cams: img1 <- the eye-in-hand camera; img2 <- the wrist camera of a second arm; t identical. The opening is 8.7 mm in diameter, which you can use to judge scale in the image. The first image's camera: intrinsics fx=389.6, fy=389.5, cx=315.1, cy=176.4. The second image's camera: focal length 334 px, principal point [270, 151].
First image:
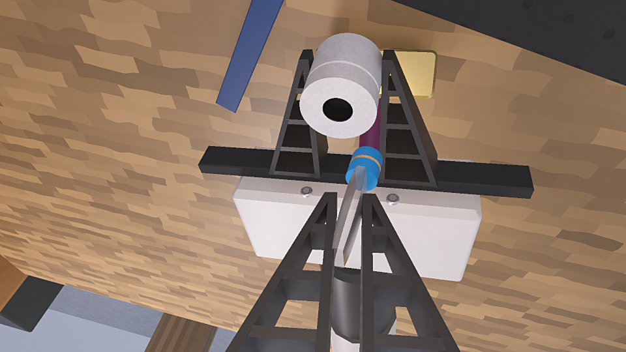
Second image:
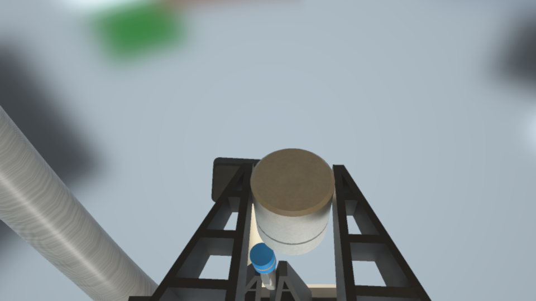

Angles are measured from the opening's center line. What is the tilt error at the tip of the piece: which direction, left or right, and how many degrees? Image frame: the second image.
Left, 5.0°
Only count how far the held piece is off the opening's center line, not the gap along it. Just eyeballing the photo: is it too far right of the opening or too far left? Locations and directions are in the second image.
It's too far left.
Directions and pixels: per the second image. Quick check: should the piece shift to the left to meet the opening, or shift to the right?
It should shift to the right.
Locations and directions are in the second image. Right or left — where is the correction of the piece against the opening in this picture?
Right
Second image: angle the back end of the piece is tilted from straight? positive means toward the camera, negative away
-4.8°
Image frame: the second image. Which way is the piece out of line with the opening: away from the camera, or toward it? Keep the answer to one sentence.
It is out of line toward the camera.
